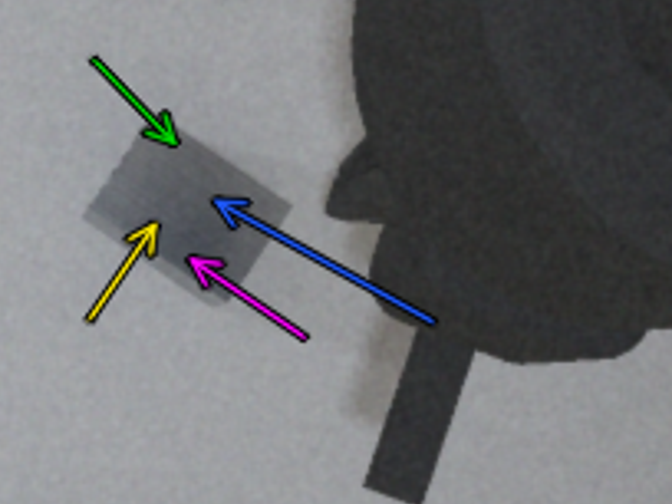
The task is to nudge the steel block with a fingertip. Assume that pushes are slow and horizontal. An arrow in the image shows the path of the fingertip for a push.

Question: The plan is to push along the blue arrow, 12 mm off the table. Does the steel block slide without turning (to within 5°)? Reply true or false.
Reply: false
